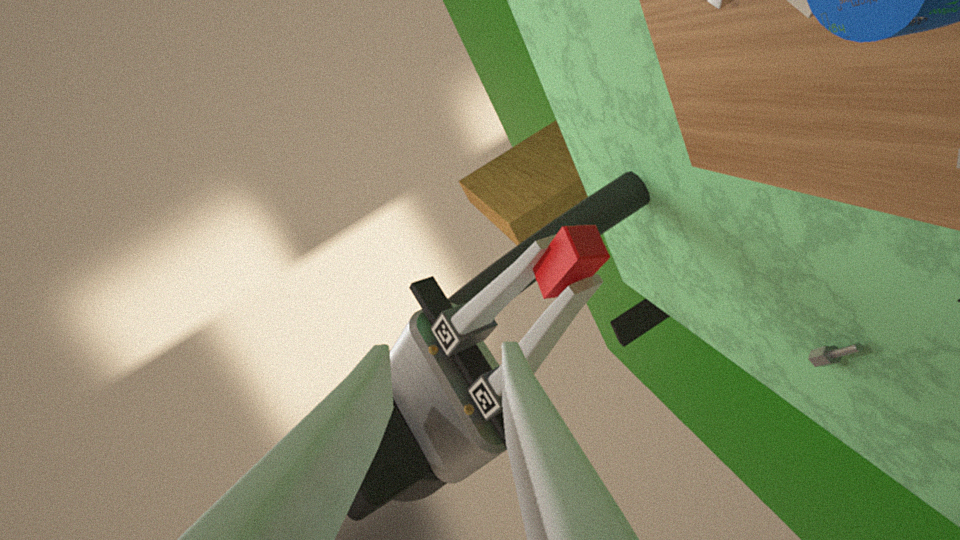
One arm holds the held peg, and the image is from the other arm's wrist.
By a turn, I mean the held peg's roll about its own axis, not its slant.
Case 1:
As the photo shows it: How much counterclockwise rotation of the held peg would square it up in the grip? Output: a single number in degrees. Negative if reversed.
17

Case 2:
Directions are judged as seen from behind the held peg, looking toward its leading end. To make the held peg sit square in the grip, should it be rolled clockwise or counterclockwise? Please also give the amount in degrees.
Clockwise, 17°

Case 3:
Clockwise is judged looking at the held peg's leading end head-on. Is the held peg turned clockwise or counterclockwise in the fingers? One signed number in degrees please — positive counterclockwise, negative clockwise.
-17
